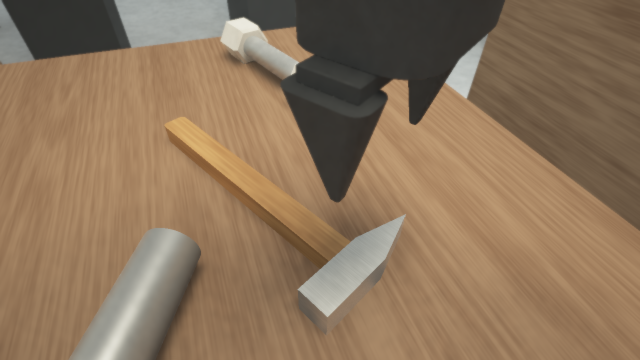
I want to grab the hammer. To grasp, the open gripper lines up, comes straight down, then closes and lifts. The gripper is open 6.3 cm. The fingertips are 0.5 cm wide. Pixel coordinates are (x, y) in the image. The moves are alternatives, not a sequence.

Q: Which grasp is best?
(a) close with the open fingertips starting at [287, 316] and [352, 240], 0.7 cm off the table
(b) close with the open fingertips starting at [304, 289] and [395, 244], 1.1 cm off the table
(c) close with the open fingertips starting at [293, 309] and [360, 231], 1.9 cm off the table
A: (a)

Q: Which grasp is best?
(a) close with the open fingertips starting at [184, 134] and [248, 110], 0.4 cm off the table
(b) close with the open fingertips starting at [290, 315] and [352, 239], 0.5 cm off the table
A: (b)

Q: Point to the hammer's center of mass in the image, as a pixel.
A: [335, 257]
